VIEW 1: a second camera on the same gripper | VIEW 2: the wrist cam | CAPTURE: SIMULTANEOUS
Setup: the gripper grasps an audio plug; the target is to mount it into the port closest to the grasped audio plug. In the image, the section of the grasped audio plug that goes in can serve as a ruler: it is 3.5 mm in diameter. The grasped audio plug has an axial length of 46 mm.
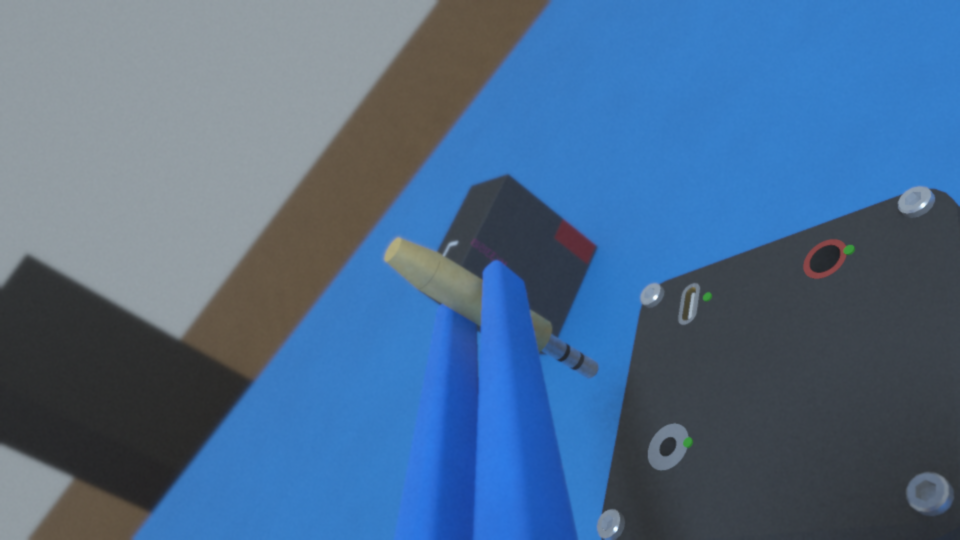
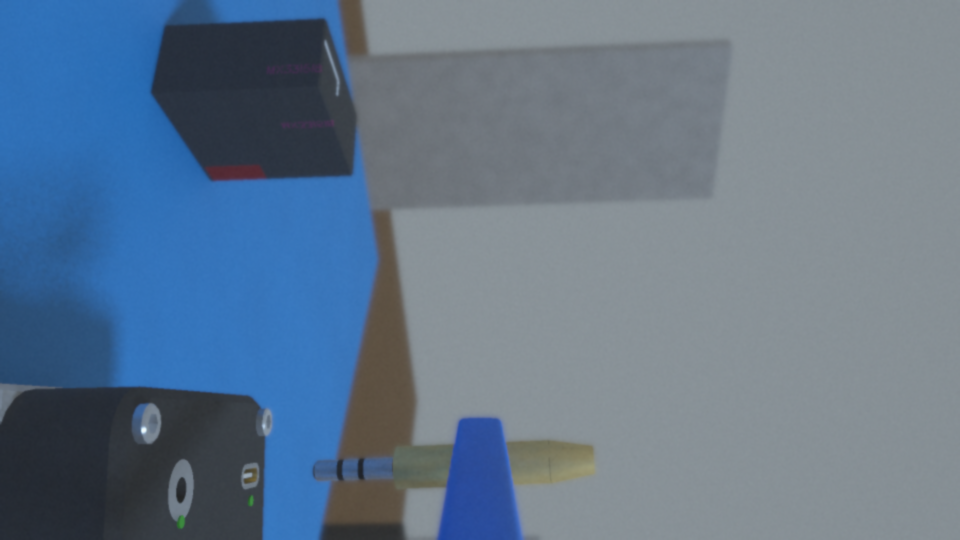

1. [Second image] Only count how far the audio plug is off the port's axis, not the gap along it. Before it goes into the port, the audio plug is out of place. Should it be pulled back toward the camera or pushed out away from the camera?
Pulled back
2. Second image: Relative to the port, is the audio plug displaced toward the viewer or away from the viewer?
Away from the viewer
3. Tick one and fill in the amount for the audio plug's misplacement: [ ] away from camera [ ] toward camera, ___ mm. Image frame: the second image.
Away from camera, 5.8 mm
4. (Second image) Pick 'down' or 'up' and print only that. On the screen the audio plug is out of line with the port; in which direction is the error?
up
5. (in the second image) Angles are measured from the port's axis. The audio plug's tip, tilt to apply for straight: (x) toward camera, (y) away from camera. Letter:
x
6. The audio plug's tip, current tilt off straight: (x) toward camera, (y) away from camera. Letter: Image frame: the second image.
y
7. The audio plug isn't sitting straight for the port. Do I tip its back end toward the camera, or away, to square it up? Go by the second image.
Away
